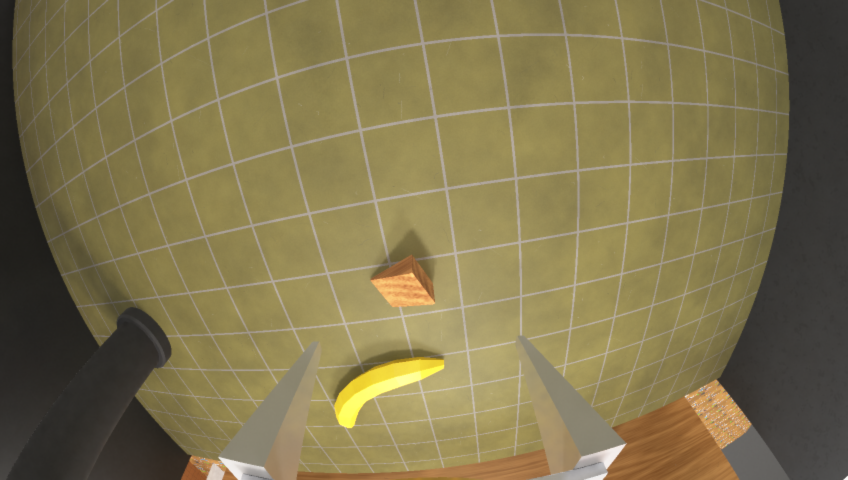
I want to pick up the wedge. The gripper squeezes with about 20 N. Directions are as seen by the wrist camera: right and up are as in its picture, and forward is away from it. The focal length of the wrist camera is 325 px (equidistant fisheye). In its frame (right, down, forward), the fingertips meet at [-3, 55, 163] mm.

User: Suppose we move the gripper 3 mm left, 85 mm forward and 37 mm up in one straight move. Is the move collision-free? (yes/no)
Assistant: yes

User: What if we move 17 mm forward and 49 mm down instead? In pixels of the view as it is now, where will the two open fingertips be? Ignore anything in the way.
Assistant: [335, 408] and [503, 403]

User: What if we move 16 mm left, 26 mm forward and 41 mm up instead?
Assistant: [305, 265] and [480, 261]

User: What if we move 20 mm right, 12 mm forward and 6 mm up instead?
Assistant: [360, 329] and [542, 321]

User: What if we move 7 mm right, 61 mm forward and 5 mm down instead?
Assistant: [356, 326] and [501, 321]

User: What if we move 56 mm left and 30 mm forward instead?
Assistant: [256, 324] and [412, 327]

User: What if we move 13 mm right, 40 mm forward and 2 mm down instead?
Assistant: [359, 330] and [518, 324]

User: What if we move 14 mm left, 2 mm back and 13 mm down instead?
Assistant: [296, 366] and [489, 365]

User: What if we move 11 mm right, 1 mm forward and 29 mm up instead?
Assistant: [338, 293] and [537, 286]
